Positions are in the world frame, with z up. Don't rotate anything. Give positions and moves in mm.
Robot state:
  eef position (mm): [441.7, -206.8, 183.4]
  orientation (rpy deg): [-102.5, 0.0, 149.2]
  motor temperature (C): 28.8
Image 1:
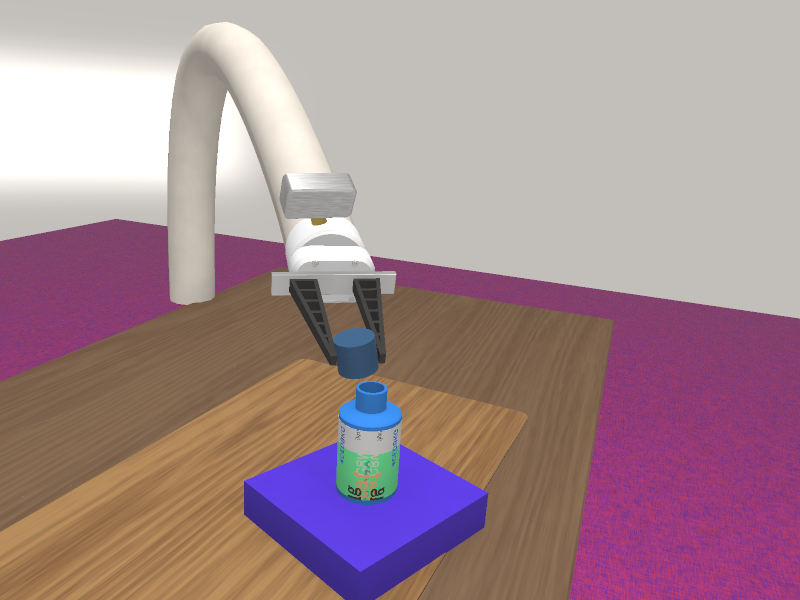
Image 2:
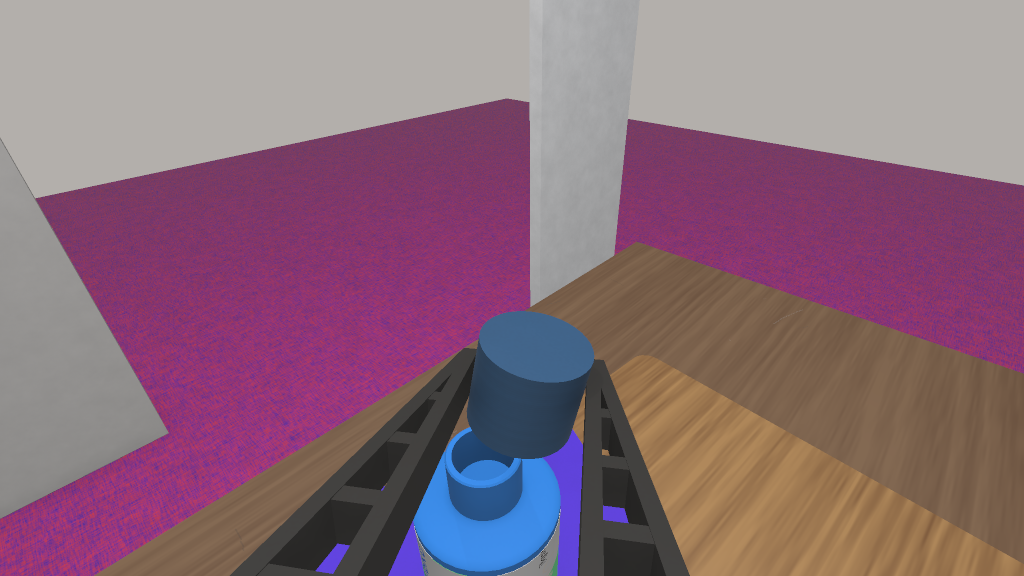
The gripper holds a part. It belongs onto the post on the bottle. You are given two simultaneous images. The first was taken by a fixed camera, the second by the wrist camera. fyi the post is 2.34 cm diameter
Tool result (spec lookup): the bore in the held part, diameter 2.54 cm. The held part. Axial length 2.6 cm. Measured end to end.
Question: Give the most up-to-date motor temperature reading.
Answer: 28.8 C
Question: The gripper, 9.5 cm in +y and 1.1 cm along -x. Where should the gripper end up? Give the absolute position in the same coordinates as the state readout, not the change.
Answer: [430.7, -111.8, 183.4]
